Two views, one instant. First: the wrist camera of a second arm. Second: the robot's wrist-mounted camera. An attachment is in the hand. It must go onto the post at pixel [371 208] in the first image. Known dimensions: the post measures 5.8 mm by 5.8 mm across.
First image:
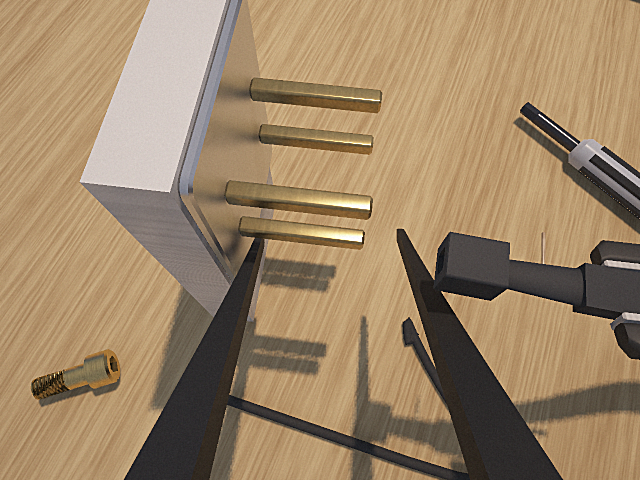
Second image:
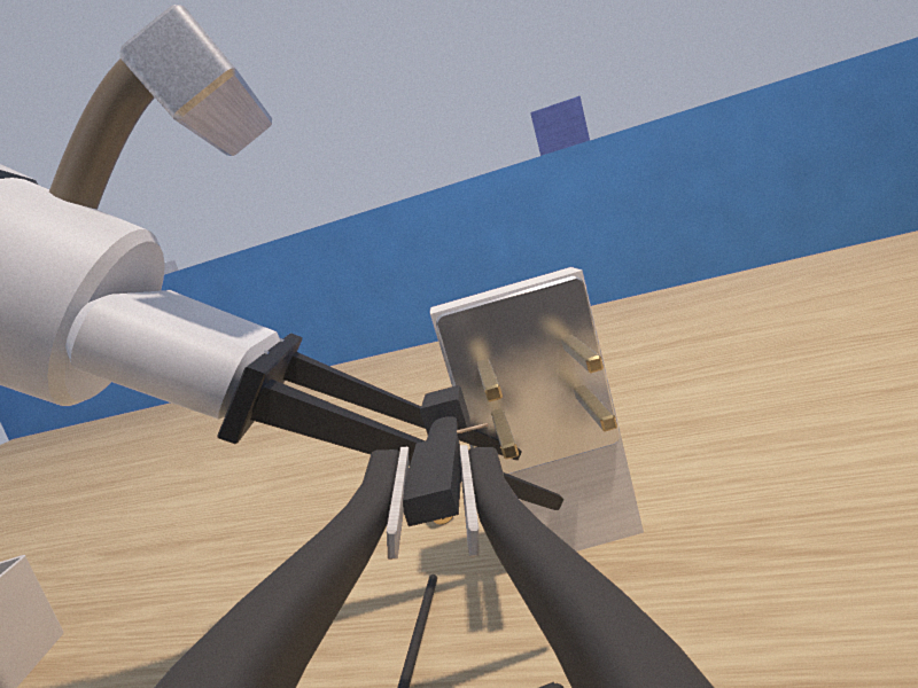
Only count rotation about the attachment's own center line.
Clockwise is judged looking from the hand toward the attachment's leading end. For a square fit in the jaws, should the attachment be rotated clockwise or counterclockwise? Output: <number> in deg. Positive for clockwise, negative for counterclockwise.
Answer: 15
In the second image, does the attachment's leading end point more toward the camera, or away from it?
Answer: Away
